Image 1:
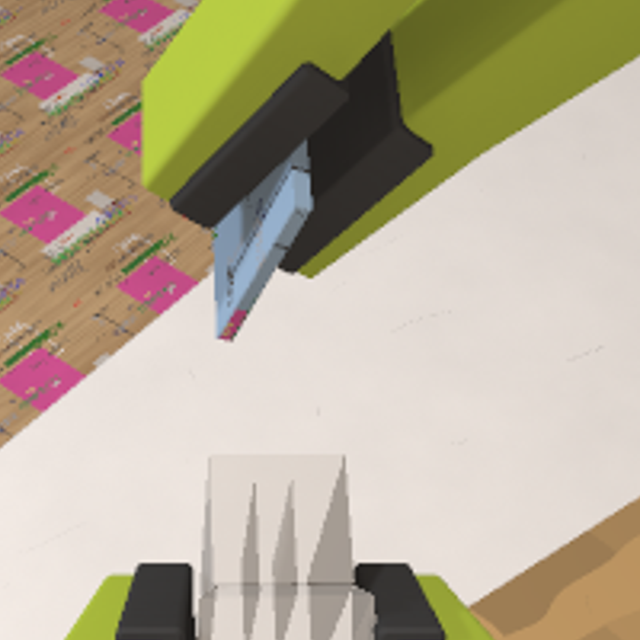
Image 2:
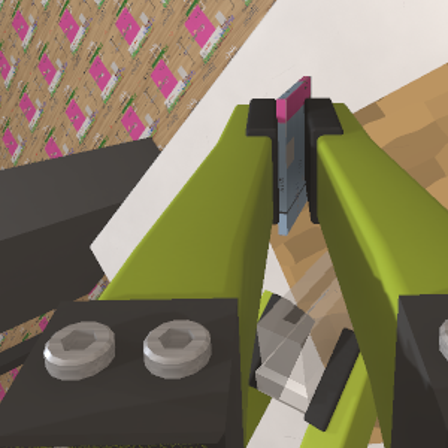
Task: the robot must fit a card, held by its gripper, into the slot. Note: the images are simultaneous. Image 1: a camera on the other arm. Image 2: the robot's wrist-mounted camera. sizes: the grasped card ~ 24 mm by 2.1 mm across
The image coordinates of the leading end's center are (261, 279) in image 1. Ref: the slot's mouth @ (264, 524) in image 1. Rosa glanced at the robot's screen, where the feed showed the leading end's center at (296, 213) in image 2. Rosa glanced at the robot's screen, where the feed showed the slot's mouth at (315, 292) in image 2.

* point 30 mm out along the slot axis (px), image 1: (253, 297)
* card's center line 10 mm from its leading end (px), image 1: (257, 215)
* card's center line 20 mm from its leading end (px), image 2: (295, 136)
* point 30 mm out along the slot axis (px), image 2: (306, 197)
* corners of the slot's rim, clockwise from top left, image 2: (332, 264), (344, 268), (295, 324), (282, 319)
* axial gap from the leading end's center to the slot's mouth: 28.7 mm
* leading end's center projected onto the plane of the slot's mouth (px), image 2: (305, 305)
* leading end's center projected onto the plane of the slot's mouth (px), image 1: (272, 503)

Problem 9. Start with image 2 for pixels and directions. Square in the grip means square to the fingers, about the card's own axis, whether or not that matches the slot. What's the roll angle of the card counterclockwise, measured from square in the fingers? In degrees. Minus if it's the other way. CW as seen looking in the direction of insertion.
-17.0

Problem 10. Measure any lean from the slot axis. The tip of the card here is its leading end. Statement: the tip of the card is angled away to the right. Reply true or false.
false

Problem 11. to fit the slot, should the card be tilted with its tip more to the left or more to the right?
right

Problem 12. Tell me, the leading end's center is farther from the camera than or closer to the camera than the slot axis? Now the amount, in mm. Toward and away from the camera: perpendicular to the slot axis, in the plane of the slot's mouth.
5.0 mm closer

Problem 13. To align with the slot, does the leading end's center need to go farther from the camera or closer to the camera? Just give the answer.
farther

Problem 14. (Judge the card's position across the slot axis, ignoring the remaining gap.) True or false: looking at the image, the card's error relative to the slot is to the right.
False

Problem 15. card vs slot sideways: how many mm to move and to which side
2.9 mm, right

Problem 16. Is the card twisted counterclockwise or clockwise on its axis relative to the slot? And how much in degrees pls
19.0° counterclockwise

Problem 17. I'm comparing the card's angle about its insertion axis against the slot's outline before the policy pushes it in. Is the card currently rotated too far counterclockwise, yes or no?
Yes.

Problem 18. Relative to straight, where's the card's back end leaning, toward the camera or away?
It's leaning away from the camera.
